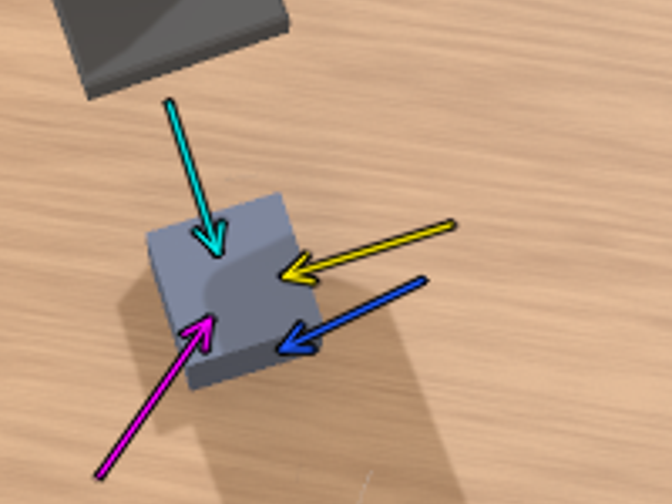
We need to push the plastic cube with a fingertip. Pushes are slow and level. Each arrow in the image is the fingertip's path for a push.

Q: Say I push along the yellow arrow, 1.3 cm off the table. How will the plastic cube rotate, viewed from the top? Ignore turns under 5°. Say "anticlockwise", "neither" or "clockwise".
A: neither
